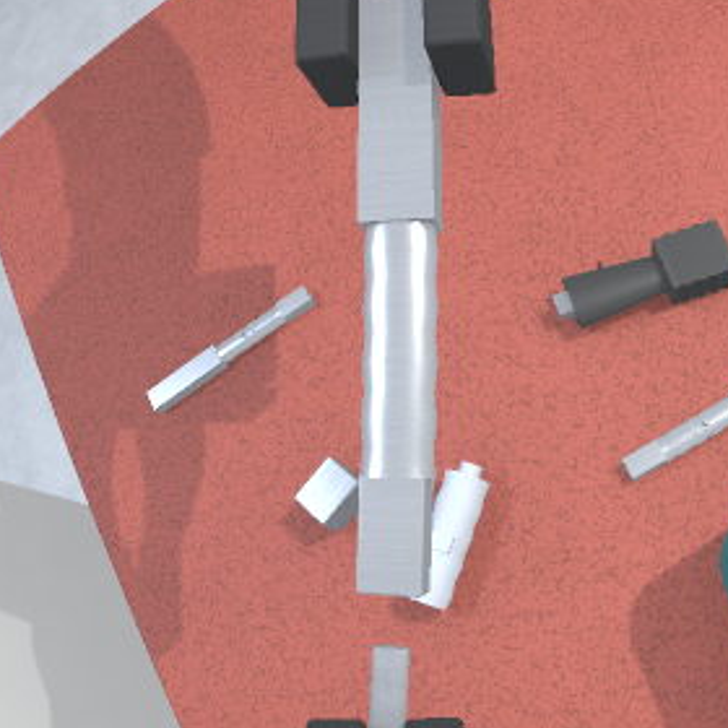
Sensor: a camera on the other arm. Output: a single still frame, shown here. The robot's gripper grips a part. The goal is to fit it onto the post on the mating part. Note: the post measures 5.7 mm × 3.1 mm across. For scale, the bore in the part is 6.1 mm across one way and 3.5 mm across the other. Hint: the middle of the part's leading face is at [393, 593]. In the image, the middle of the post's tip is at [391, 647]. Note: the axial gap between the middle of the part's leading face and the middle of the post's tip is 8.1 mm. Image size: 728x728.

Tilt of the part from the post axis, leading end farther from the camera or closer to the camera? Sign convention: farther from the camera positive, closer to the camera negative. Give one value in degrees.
0
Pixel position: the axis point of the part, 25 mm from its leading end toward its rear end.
[398, 423]
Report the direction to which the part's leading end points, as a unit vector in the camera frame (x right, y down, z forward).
[-0.03, 1.00, 0.04]
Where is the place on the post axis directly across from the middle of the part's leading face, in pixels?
[393, 593]
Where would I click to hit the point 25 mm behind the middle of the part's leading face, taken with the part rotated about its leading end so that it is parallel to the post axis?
[398, 423]
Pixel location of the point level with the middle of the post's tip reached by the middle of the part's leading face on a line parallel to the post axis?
[391, 647]
